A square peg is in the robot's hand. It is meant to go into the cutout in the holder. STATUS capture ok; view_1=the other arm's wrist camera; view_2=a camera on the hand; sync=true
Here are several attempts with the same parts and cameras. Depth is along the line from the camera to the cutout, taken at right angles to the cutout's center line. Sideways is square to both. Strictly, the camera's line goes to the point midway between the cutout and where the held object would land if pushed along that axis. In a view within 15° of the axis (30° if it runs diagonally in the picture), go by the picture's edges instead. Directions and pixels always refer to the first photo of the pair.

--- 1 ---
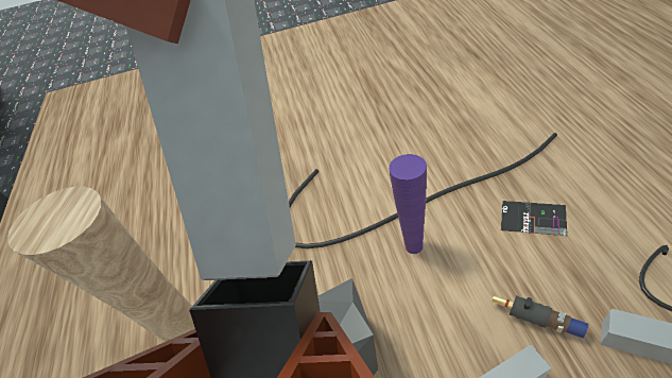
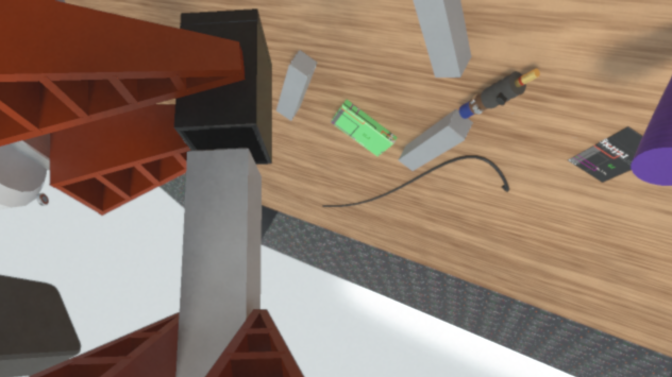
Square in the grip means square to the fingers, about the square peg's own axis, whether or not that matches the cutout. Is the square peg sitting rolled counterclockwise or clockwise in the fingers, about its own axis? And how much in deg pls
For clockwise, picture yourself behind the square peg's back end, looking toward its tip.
0°
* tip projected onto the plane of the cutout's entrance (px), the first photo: [256, 281]
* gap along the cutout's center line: 5.5 mm

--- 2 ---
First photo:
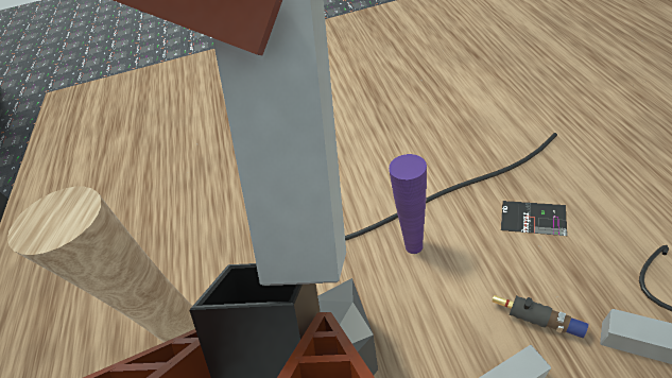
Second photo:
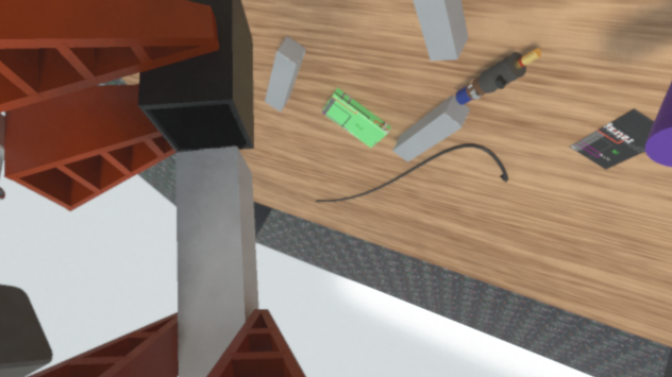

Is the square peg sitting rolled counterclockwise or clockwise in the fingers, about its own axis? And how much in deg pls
0°
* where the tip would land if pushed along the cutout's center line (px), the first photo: [308, 279]
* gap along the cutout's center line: 3.0 mm

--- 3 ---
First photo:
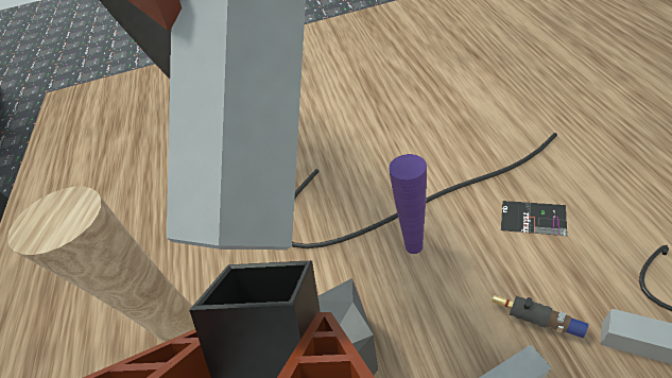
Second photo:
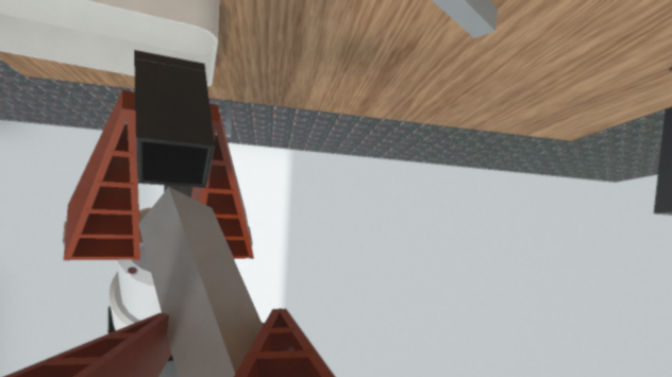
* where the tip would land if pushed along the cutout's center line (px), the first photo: [244, 301]
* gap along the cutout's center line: 15.0 mm

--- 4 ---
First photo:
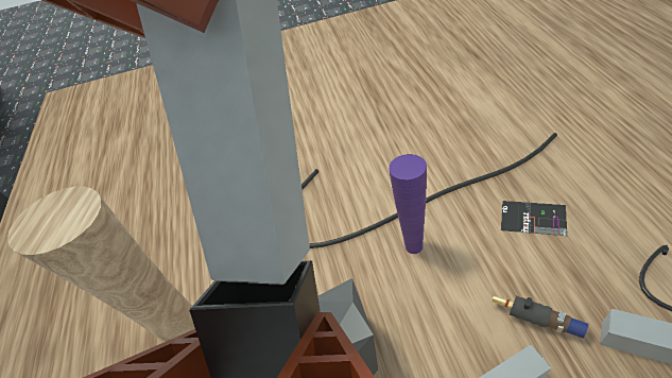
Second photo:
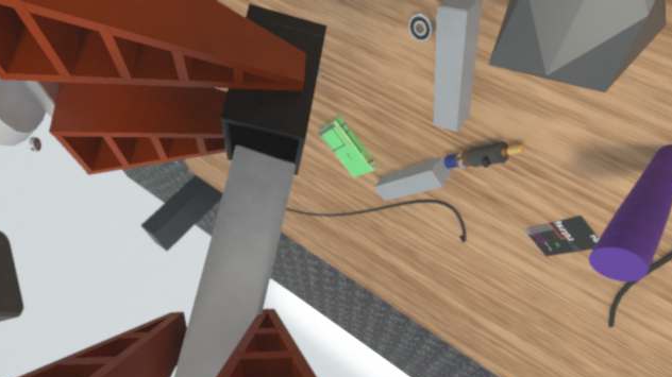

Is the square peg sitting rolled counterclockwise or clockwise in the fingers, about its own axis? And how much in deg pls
21° clockwise
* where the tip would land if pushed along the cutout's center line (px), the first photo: [267, 280]
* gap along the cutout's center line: 4.2 mm
